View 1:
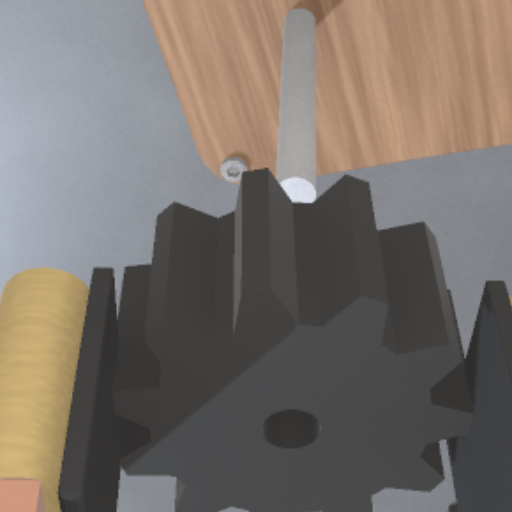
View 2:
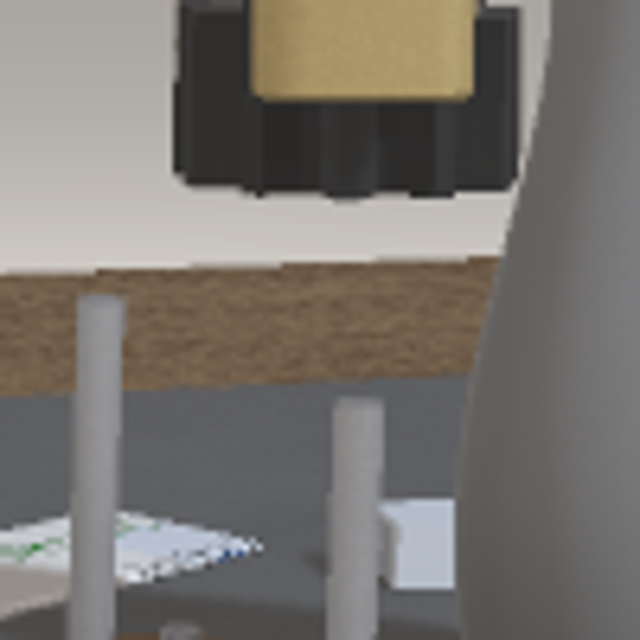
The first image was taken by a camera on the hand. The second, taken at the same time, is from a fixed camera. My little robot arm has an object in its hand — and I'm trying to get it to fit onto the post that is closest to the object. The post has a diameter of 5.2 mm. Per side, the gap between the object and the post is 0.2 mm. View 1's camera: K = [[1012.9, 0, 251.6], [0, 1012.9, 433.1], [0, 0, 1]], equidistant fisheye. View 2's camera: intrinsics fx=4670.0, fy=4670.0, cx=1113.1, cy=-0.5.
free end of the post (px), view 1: [295, 194]
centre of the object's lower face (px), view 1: [286, 303]
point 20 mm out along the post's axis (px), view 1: [292, 299]
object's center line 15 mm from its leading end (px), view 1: [290, 407]
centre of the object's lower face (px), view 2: [347, 180]
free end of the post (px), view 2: [359, 402]
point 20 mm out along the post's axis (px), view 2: [367, 211]
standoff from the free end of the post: 23.4 mm
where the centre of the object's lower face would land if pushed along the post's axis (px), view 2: [338, 404]
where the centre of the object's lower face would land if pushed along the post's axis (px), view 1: [290, 178]

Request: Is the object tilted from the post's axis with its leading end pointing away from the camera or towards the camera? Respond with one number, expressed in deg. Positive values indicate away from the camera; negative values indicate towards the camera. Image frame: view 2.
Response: -3

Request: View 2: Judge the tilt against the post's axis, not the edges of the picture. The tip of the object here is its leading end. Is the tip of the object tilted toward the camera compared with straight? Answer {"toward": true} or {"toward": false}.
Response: {"toward": true}

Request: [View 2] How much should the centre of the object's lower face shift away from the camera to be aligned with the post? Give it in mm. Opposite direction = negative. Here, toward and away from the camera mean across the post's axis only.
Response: 1.2

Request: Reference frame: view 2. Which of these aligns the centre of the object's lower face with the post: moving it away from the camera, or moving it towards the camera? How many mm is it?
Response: away, 1.2 mm

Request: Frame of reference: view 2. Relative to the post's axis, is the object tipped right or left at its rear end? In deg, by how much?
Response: left, 1°

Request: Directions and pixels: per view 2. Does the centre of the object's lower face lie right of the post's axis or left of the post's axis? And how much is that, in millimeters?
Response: left, 2.2 mm

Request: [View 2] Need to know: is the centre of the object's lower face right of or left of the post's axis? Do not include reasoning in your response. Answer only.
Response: left

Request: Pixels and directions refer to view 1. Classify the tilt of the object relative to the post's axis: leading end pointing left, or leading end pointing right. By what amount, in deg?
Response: left, 3°

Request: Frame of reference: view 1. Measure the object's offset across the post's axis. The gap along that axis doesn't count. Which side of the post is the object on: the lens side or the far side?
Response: the lens side

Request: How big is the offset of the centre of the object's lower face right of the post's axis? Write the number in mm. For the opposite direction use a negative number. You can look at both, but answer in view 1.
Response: -0.7
